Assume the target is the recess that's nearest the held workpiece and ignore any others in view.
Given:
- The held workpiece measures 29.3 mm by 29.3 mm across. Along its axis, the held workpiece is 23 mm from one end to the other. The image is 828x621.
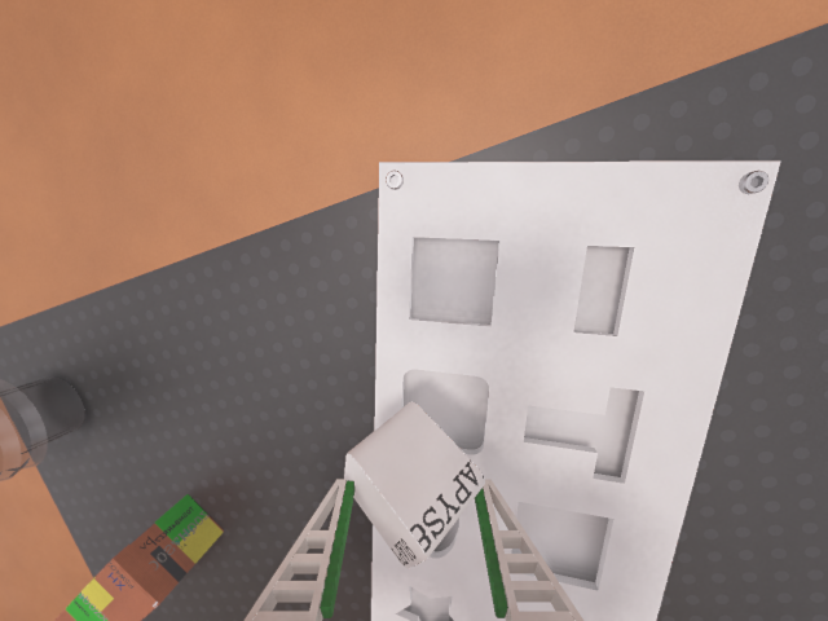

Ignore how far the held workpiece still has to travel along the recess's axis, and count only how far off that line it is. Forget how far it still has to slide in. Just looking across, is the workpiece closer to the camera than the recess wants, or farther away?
farther away

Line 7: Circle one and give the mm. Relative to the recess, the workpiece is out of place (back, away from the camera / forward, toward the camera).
Back, away from the camera, 4.2 mm

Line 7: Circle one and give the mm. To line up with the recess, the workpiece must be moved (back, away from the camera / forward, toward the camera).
Forward, toward the camera, 4.2 mm

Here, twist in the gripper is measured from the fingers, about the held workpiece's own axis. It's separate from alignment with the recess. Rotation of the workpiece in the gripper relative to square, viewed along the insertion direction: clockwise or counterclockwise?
Clockwise

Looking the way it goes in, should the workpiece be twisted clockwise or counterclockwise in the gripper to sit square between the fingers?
It should be twisted counterclockwise in the gripper.

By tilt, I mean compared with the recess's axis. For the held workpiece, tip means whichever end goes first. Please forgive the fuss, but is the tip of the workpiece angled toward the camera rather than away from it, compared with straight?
Yes

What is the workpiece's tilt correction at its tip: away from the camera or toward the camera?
The tip needs 25° away from the camera.

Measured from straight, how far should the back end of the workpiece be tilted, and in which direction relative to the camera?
25°, toward the camera

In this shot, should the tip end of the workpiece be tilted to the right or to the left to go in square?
It should be tilted to the left.

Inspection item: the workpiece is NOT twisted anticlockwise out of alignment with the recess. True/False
True

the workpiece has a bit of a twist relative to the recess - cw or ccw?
cw

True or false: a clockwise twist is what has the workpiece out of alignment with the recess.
True
